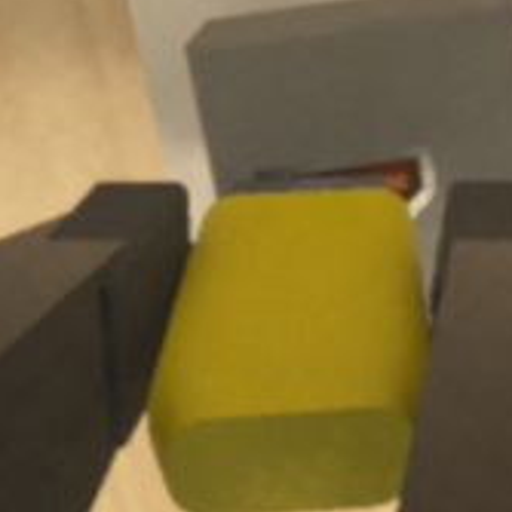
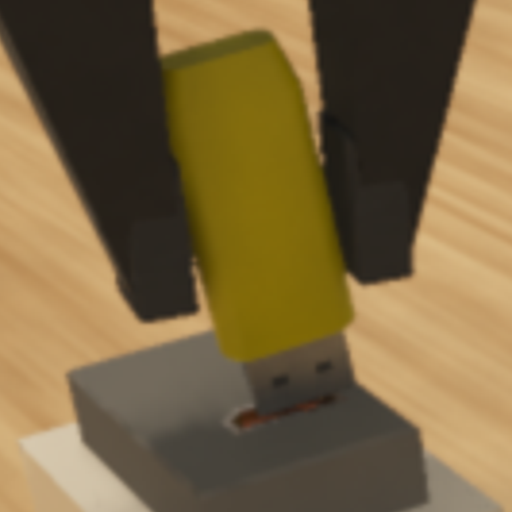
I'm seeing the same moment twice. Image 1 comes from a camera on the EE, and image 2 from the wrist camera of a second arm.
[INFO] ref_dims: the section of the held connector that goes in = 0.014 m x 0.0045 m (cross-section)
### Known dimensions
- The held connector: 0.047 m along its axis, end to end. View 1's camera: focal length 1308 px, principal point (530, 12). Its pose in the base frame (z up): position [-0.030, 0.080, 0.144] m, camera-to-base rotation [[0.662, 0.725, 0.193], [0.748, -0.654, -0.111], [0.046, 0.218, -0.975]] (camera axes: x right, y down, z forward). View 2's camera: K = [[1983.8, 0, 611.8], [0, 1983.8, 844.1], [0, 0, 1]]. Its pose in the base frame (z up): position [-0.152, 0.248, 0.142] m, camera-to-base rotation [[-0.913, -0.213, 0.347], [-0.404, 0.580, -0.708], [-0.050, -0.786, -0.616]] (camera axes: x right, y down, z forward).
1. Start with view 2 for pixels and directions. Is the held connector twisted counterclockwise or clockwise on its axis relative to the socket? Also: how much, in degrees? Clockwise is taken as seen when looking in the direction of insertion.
8° clockwise
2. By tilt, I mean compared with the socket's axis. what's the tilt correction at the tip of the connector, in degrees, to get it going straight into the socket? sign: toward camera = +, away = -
+2°
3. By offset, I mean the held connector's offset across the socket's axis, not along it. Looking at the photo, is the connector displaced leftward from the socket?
No
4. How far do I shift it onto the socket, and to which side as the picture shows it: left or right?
3 mm to the left
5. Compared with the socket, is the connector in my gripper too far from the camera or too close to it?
It's too far from the camera.
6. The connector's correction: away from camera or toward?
Toward the camera.
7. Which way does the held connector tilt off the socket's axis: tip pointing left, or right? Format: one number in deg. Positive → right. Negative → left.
5
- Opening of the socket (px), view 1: (347, 193)
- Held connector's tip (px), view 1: (310, 200)
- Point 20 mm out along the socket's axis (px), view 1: (325, 281)
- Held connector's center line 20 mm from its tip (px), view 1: (304, 284)
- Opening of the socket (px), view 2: (281, 408)
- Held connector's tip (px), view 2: (304, 395)
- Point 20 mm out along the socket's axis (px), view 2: (257, 265)
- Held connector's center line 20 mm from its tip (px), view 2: (268, 257)
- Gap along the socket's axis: 1 mm
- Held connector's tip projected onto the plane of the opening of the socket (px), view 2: (305, 401)
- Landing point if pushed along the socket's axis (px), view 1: (311, 196)
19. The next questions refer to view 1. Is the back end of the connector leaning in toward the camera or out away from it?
toward
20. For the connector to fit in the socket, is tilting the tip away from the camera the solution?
No
